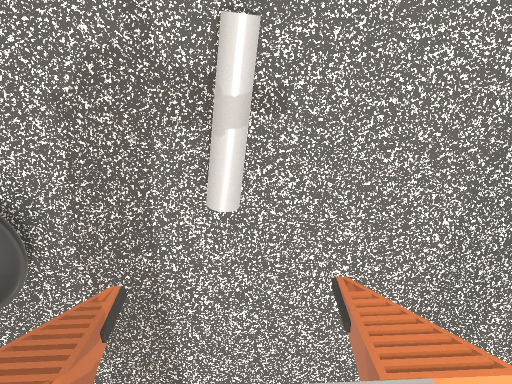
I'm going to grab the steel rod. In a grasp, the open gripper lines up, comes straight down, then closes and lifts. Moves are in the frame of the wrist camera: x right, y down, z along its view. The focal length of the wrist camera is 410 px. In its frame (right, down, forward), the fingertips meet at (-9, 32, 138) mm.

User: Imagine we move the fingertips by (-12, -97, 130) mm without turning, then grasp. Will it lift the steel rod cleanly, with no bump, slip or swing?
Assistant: Yes

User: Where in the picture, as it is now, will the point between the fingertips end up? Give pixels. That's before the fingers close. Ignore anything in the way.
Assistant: (223, 91)

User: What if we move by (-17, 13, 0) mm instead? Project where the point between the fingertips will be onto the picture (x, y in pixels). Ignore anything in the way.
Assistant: (179, 325)

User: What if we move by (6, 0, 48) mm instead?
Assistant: (249, 262)

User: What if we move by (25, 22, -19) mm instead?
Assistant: (309, 377)

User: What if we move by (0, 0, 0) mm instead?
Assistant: (228, 286)

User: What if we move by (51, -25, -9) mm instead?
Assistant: (387, 213)

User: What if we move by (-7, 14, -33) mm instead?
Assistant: (191, 372)

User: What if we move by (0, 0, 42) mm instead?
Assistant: (235, 264)
